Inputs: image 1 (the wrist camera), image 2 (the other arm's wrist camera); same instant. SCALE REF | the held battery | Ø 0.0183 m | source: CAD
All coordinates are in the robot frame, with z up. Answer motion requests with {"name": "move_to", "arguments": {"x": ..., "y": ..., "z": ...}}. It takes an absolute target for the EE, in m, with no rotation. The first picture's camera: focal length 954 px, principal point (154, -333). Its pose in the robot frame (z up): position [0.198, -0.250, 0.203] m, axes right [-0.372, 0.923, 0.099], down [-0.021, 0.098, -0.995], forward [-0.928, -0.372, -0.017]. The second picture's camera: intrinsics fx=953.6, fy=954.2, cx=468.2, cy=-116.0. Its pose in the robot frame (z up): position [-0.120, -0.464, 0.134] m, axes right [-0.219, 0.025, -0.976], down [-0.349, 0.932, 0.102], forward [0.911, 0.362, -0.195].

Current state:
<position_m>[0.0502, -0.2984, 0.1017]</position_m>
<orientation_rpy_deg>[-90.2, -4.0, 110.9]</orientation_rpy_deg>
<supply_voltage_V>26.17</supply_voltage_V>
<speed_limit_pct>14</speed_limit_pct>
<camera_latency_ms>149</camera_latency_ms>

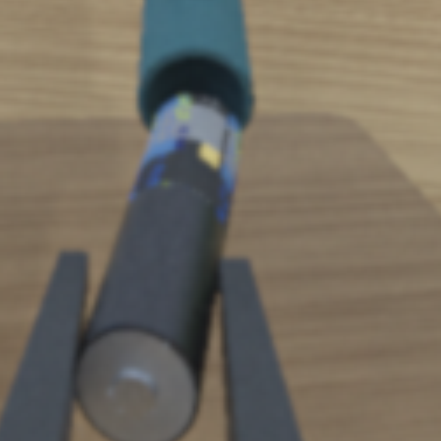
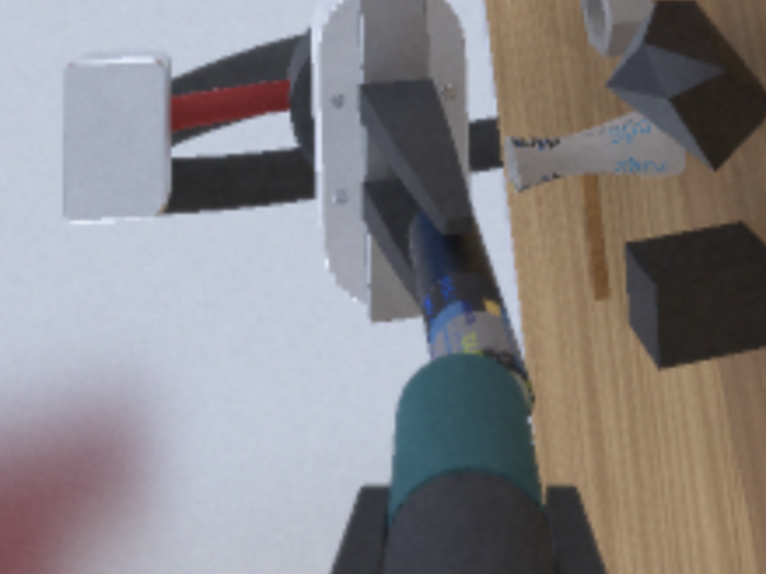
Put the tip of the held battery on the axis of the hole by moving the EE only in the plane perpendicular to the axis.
{"name": "move_to", "arguments": {"x": 0.0512, "y": -0.2988, "z": 0.1067}}
